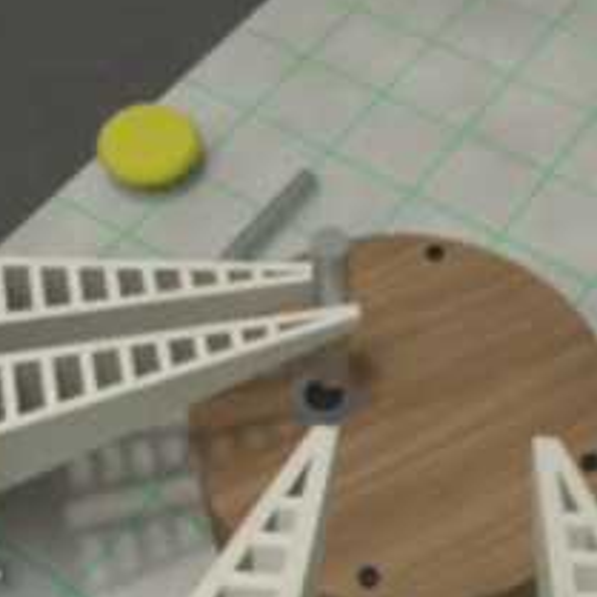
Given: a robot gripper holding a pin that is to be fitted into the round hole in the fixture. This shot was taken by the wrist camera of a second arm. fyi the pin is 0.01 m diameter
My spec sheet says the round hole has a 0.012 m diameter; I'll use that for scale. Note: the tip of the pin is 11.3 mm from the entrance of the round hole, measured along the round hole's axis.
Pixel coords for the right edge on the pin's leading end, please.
(349, 373)

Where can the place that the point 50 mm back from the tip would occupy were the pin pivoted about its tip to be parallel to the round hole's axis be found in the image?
(329, 269)

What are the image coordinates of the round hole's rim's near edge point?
(323, 411)

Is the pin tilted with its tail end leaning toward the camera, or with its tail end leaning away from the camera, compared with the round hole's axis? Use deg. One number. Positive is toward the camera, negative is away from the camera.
1

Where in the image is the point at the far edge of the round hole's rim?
(322, 377)

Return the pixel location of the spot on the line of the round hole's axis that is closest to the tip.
(322, 374)

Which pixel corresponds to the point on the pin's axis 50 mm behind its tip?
(330, 271)

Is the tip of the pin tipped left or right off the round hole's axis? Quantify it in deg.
0 degrees

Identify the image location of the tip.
(332, 374)

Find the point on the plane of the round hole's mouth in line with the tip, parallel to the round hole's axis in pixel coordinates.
(333, 394)

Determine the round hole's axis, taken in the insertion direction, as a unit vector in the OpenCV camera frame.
[-0.01, 0.54, 0.84]

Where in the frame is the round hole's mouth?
(323, 394)

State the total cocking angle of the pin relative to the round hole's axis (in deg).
1 degree
